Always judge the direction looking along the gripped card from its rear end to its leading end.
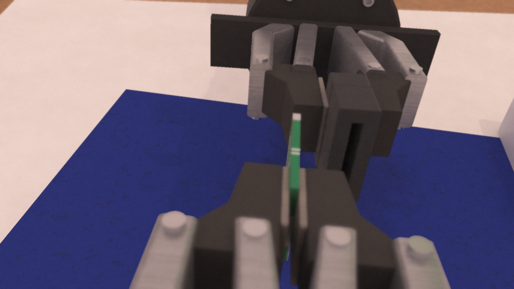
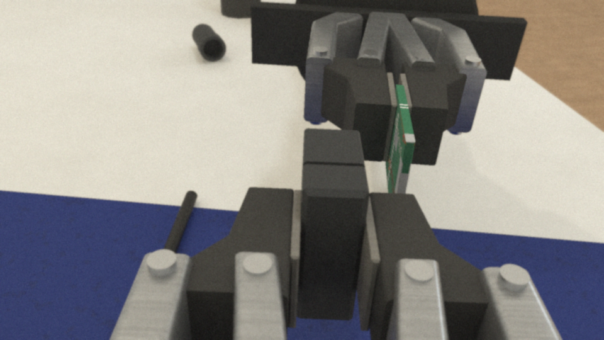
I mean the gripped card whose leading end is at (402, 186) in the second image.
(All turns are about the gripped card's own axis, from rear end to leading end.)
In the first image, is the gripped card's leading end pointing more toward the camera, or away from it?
away
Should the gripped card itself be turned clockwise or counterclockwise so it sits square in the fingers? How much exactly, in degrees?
0°
